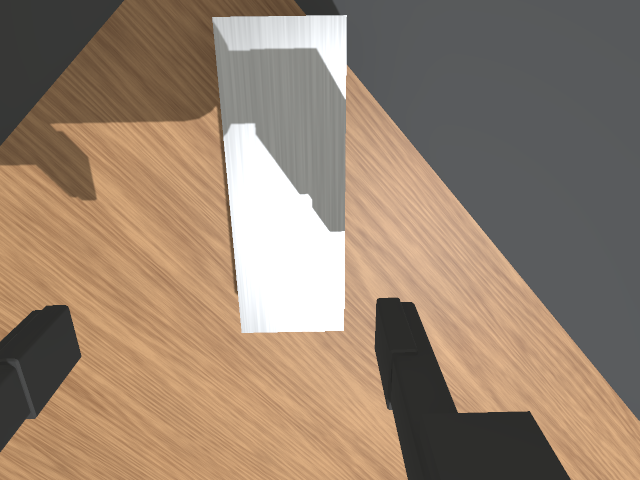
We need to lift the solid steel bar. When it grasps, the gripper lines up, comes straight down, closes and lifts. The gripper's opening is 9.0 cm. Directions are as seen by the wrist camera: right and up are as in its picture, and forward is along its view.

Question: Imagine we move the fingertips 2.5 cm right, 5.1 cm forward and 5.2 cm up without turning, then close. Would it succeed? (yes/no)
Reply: yes

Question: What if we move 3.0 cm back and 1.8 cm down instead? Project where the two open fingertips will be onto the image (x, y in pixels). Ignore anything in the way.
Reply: (8, 431) and (389, 421)

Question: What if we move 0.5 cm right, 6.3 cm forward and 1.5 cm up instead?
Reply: (162, 268) and (368, 263)

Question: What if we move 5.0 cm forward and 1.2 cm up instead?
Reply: (140, 278) and (360, 274)

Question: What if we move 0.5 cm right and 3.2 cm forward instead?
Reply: (134, 314) and (378, 308)

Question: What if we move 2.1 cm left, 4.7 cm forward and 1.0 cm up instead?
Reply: (84, 282) and (308, 277)

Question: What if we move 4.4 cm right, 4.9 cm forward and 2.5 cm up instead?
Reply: (247, 245) and (467, 240)

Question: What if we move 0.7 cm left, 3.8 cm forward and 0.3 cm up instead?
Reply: (110, 304) and (345, 299)
